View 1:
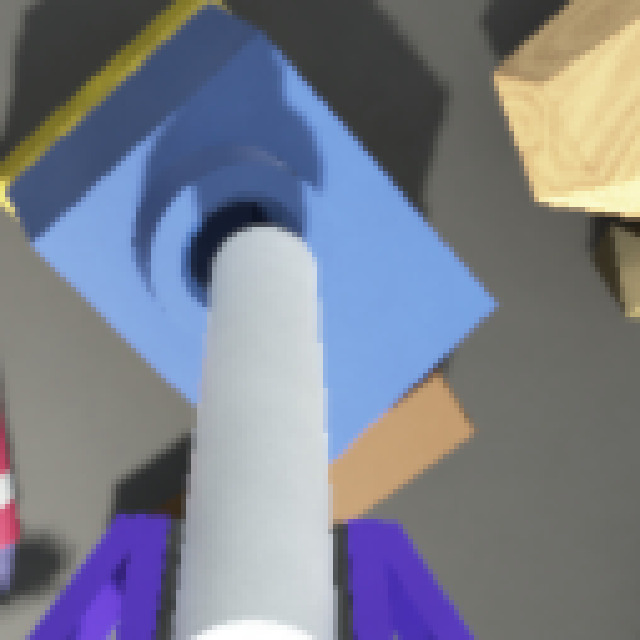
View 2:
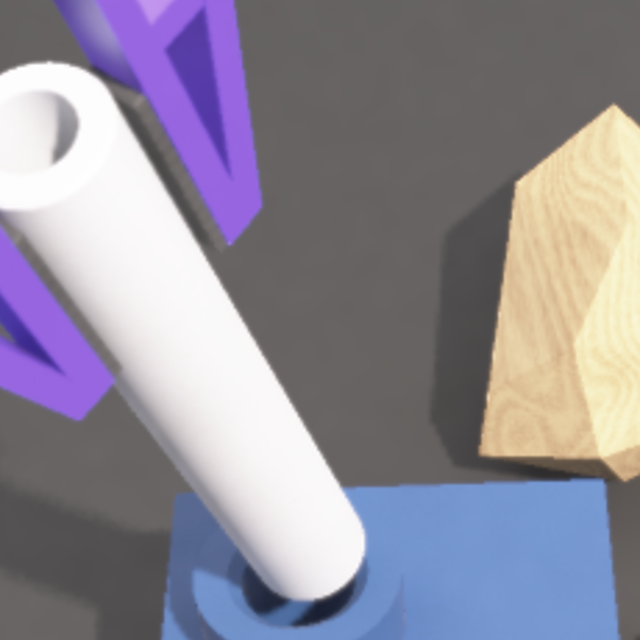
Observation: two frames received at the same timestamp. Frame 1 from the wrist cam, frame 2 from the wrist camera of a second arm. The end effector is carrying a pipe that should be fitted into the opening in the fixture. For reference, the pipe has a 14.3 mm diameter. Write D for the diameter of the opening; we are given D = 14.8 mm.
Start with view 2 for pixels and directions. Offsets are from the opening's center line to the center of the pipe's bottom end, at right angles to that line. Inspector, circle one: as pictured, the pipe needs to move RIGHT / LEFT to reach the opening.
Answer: Left
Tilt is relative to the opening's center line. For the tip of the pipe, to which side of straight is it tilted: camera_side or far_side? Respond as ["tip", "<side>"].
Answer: ["tip", "far_side"]
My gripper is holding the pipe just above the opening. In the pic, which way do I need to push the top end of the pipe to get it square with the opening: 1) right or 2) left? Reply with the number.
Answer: 1
